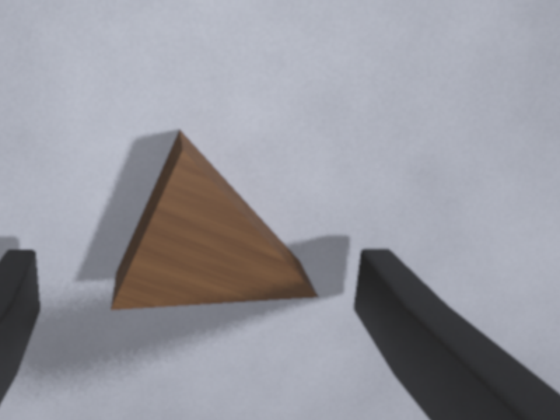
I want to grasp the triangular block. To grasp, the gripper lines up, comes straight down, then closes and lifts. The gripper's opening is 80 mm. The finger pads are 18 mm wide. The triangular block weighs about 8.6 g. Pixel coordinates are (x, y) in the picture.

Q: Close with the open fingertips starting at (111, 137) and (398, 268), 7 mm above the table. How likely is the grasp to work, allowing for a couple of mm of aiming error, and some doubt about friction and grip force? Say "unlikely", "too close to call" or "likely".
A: too close to call
